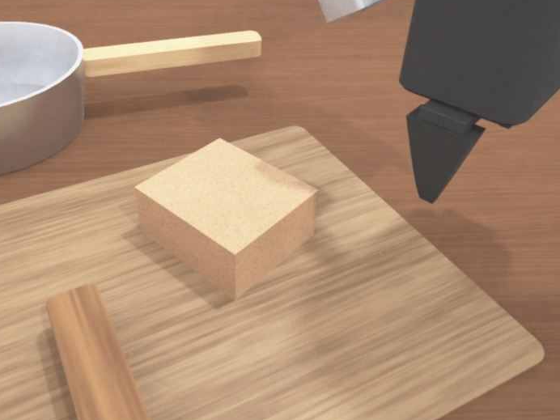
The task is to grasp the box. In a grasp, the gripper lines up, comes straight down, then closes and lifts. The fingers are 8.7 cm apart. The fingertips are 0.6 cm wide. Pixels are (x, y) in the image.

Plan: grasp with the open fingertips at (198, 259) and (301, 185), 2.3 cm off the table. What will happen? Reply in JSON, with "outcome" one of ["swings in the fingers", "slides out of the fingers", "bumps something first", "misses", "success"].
{"outcome": "success"}
